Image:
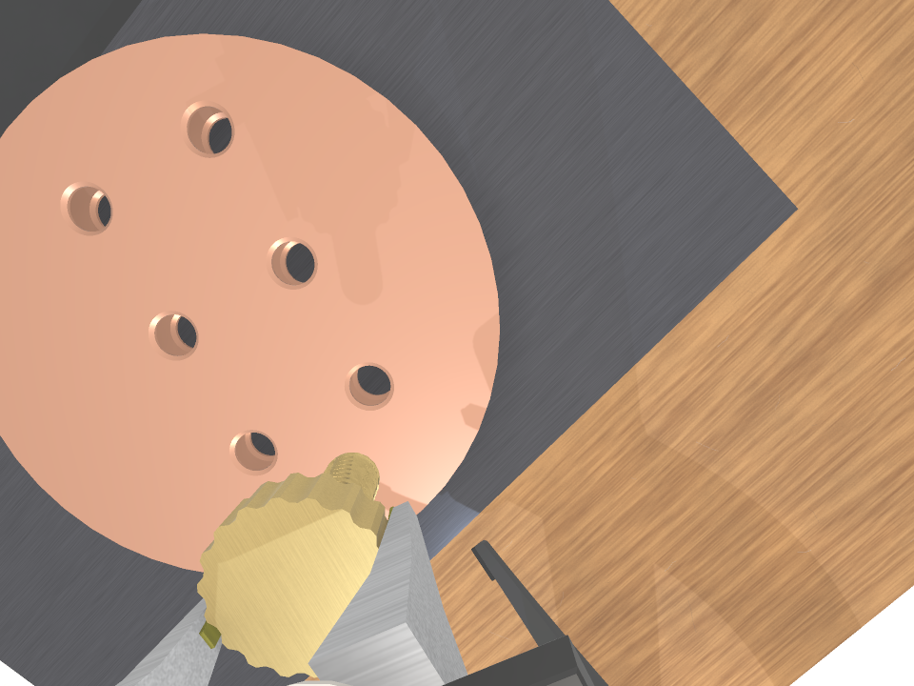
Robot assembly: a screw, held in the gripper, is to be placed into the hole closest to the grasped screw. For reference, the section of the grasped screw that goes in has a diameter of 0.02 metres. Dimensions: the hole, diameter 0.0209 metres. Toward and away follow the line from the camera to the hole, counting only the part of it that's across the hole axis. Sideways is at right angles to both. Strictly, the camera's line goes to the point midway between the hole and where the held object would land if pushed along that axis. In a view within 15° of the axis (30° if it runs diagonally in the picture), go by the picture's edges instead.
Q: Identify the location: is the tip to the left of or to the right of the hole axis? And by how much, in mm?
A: right, 13.5 mm
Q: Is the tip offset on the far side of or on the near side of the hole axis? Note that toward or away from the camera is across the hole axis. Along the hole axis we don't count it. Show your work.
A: Tip at (353, 476), hole at (369, 386)
Gap along the axis ≈ 72.4 mm
Pushed straight in, it lands at (384, 413)
Its miss has a component of 16.0 px to the far side
Scale that way ≈ 1.92 px/mm
Offset = 16.0 / 1.92 = 8.3 mm
Answer: far side
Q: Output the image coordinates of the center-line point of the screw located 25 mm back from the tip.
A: (336, 512)
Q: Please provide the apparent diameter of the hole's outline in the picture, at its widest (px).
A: 42 px
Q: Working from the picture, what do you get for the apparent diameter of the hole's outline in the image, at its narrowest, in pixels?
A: 40 px
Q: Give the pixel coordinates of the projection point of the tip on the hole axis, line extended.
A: (331, 439)
